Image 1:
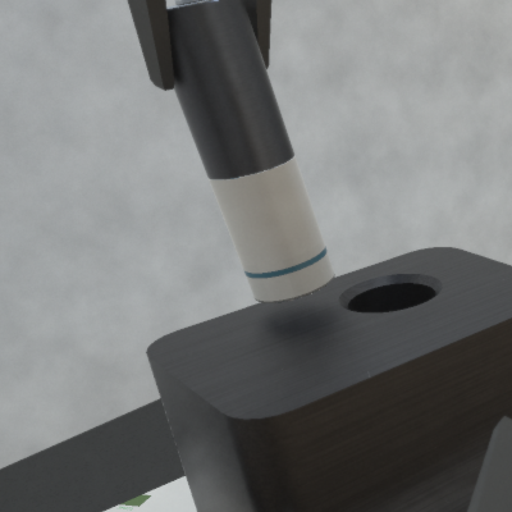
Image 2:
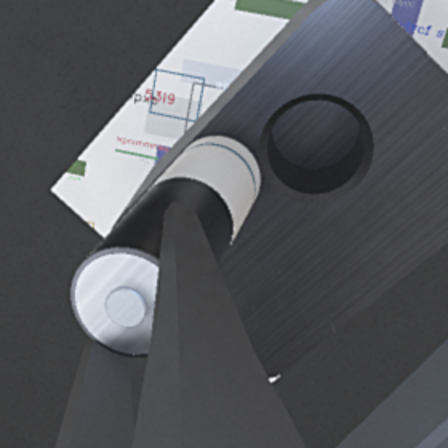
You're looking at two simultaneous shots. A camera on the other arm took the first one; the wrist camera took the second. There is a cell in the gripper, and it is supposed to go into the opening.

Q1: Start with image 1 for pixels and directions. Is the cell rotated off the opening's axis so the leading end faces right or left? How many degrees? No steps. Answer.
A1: Right, 6.3 deg
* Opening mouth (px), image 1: [391, 292]
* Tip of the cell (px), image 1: [295, 286]
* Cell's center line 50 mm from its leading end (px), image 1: [225, 92]
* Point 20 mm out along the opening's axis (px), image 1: [377, 219]
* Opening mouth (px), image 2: [315, 150]
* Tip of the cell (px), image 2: [218, 177]
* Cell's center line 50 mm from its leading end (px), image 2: [160, 258]
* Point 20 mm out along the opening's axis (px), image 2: [315, 173]
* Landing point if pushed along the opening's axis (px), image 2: [220, 171]
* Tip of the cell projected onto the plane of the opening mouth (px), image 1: [299, 304]
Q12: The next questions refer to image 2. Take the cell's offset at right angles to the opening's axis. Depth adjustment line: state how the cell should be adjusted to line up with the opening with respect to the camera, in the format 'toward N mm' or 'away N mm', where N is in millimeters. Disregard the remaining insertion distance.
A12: toward 9.4 mm
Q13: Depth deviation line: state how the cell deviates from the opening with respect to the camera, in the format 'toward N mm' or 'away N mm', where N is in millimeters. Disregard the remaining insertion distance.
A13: away 9.4 mm
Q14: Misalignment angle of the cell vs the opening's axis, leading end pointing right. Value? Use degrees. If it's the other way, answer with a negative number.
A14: +5.9
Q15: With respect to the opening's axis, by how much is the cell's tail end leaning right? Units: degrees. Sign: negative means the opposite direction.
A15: -5.9
